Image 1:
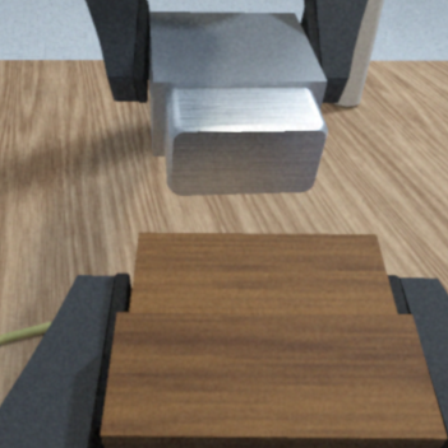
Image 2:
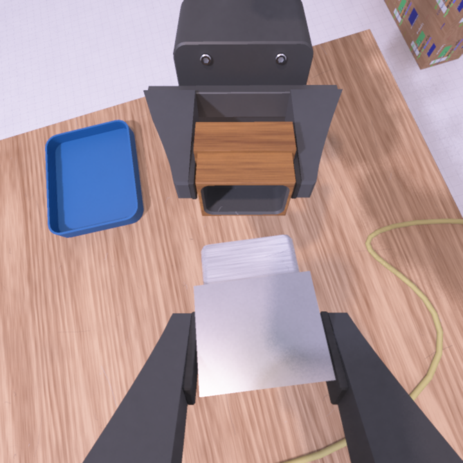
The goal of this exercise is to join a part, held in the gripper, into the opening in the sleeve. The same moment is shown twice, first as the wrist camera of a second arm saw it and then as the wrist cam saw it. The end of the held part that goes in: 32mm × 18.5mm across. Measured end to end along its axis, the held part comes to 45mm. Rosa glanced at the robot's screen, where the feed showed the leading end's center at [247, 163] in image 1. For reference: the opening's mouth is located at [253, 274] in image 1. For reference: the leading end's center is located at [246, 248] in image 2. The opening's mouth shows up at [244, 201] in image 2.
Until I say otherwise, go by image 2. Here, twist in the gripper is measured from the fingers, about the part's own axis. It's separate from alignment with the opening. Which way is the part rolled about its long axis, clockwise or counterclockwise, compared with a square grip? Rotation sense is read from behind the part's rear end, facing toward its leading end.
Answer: counterclockwise
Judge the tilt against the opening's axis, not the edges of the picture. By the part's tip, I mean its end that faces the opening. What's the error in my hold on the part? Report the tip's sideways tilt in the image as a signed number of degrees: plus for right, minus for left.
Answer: -6.3°
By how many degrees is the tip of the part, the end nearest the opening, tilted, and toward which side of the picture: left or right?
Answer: 6.3° to the left
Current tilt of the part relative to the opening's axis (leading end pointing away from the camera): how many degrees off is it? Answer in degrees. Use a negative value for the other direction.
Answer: -3.2
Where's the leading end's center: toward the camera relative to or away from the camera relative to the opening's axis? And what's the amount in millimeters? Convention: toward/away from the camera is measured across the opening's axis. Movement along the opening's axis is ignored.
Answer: 4 mm toward
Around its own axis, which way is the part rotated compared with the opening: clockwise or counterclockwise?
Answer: counterclockwise
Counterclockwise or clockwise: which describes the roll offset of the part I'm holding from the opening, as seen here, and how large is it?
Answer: Counterclockwise, 3.9°.
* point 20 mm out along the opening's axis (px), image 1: [247, 188]
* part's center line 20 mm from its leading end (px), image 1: [233, 104]
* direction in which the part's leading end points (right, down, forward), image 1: [0.10, 0.63, -0.77]
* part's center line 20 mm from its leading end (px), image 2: [254, 303]
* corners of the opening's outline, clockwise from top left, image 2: [202, 186], [288, 186], [281, 213], [206, 213]
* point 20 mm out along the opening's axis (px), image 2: [245, 244]
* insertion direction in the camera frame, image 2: [0.00, -0.88, 0.47]
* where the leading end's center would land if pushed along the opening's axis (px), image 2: [245, 196]
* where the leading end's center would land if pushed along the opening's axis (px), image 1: [253, 262]
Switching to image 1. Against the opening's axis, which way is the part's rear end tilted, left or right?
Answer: left
